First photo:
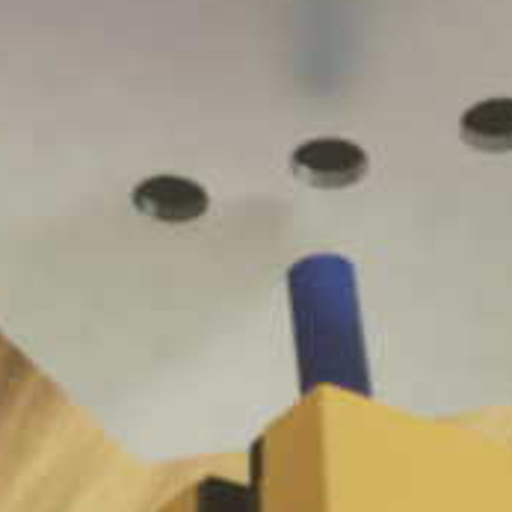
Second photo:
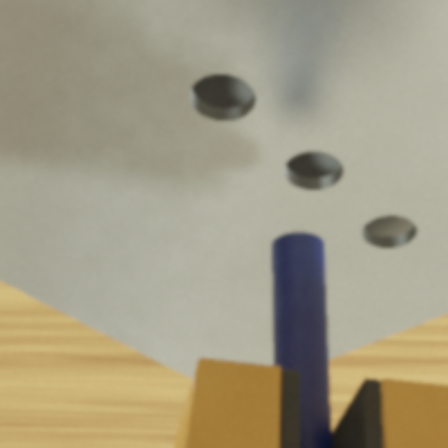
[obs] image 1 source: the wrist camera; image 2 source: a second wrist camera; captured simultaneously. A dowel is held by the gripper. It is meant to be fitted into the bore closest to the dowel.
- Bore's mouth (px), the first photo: [328, 164]
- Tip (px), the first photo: [320, 273]
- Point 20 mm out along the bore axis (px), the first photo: [328, 329]
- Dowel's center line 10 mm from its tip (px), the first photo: [331, 359]
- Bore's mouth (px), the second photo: [313, 171]
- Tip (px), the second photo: [298, 245]
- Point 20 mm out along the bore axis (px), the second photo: [313, 296]
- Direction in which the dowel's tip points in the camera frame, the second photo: [-0.03, -0.94, 0.34]
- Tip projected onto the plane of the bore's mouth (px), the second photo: [298, 170]
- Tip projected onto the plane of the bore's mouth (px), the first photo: [321, 175]
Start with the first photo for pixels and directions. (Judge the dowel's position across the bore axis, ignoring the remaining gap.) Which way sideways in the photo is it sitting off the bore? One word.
left
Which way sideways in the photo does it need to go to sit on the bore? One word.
right
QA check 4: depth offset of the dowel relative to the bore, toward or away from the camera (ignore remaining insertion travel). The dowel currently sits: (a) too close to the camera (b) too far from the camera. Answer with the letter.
b
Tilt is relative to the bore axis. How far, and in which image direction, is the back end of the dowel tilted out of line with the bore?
6° to the right
